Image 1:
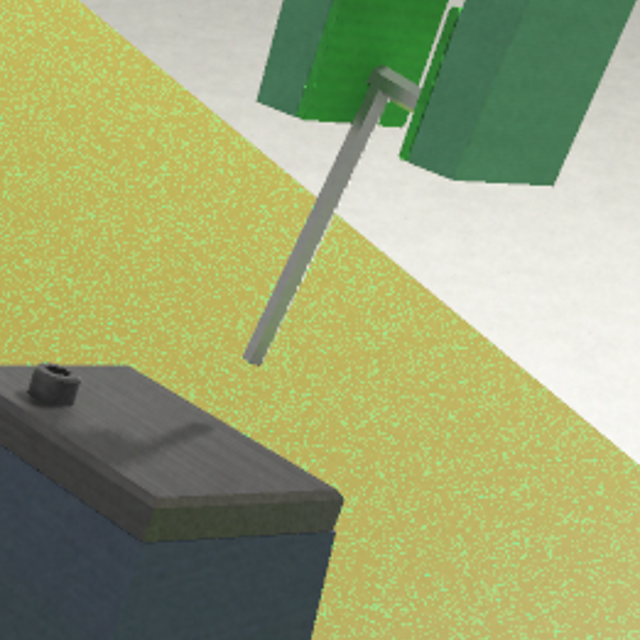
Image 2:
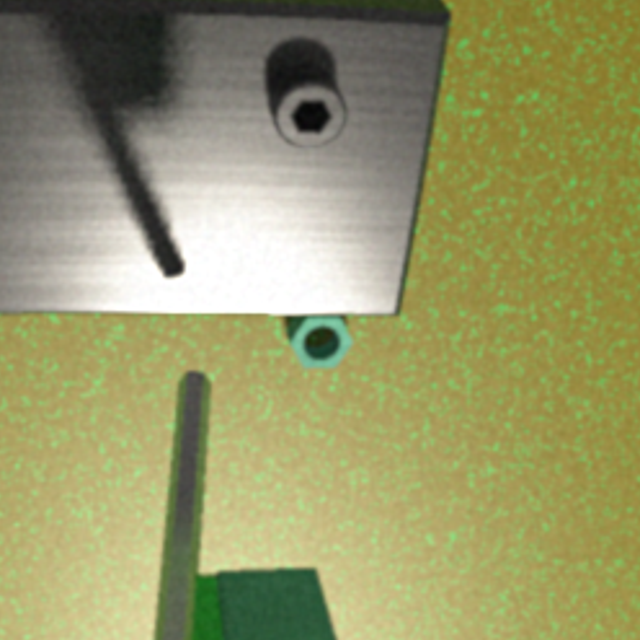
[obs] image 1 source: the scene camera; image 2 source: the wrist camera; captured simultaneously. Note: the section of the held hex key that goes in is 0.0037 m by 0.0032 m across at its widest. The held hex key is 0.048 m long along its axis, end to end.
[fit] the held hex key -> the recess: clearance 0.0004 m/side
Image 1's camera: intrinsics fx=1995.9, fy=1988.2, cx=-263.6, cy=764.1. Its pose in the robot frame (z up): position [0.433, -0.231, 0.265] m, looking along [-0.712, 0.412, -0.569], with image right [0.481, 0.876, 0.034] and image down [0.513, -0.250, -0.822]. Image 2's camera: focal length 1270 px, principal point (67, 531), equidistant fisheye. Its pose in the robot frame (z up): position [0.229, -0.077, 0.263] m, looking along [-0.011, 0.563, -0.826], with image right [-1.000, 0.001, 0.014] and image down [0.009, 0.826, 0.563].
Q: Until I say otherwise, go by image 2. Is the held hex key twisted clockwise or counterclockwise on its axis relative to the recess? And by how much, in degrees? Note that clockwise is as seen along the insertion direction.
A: Counterclockwise, 2°
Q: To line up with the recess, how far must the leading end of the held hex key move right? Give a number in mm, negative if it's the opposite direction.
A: +18.7
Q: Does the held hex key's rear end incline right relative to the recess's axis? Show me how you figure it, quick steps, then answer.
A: Tip at (195, 381)
30 mm back along its center line: (178, 584)
If it were straight, that would be at (223, 579)
The difference has a component of 45.1 px left
At about 10.68 px/mm, that's 45.1 / 10.68 = 4.2 mm
Its rear end leans asin(4.2 / 30) = 8° that way, so its tip points right
Answer: No
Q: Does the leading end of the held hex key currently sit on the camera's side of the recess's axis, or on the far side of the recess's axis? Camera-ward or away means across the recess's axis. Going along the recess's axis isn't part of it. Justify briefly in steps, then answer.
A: Image 2: tip at (195, 381), recess at (311, 116)
Image 1: tip at (252, 361), recess at (58, 370)
Let g be the gap along the axis, d the offset away from image 2's camera, and s the offset to the right in image 2
s ≈ -18.7 mm
In image 2 it looks 22.3 mm out along the axis: 0.47 g + 0.87 d + 0.13 s = 22.3
In image 1 it looks 8.8 mm out along the axis: 0.96 g + 0.24 d + 0.15 s = 8.8
Solving: g = 5.8 mm, d = 25.3 mm
Answer: Far side
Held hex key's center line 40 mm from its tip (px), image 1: (366, 120)
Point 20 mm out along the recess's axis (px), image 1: (93, 246)
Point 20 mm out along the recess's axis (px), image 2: (349, 215)
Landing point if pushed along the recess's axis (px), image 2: (190, 350)
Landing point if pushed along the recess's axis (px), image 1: (240, 395)
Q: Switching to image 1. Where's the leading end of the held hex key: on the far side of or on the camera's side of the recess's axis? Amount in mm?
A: Far side, 13.3 mm
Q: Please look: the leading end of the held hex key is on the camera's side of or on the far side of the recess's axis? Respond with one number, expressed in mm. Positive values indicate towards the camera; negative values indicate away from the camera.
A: -13.3
